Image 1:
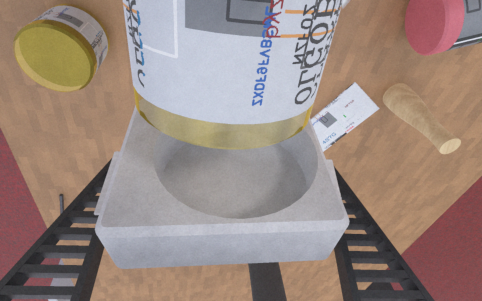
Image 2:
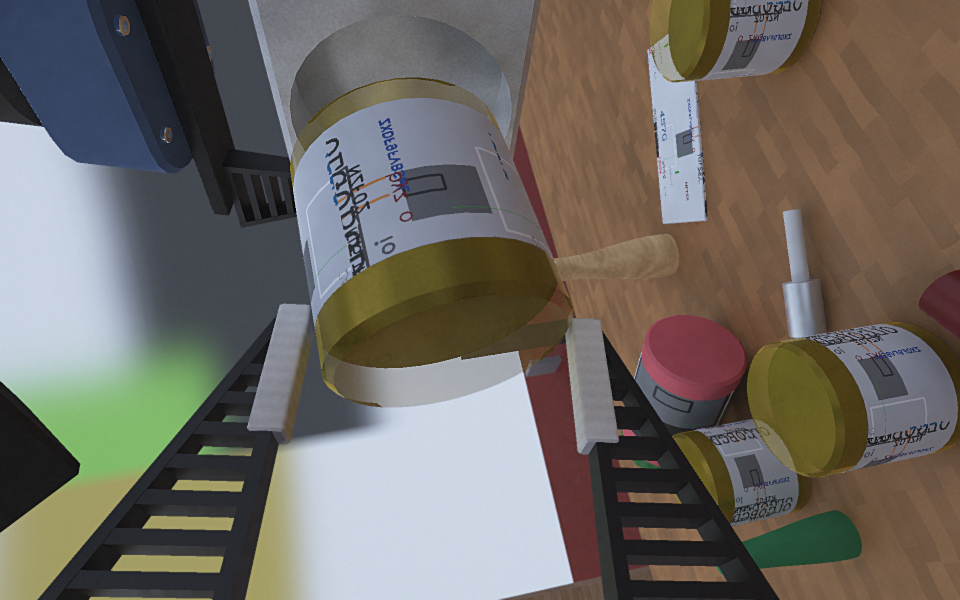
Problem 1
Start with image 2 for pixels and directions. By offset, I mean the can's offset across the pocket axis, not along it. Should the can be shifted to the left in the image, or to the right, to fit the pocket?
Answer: It should be shifted to the right.
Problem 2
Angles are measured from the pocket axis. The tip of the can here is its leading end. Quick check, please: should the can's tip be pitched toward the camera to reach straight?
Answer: No
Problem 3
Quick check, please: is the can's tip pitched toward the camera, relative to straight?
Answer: Yes
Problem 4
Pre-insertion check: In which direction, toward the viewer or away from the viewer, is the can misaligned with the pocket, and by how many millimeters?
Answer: Toward the viewer, 5.2 mm
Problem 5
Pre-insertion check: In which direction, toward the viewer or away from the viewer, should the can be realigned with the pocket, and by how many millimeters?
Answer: Away from the viewer, 5.2 mm
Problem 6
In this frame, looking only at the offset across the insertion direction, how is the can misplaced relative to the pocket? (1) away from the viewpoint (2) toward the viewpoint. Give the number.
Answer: 2
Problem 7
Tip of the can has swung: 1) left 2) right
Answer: 1
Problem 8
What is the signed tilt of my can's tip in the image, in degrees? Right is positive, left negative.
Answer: -8.9°
